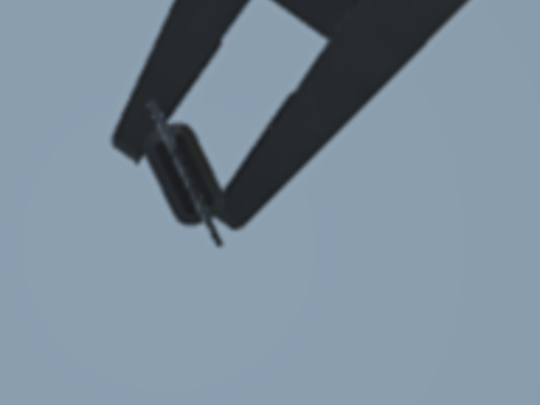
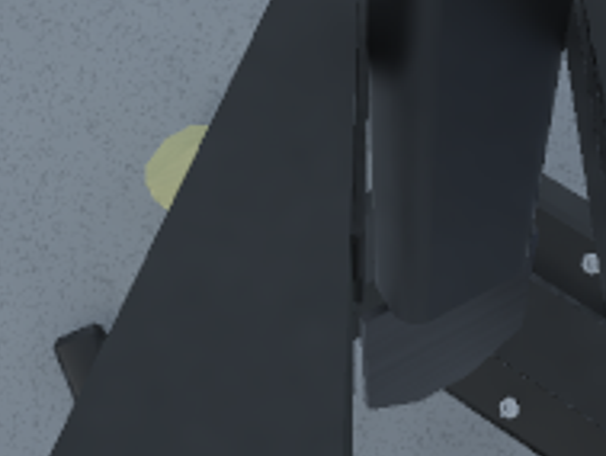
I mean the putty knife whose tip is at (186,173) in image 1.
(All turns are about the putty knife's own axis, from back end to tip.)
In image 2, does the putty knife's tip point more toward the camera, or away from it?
away
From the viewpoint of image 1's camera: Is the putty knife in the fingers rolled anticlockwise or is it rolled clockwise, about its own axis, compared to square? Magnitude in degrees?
29° clockwise
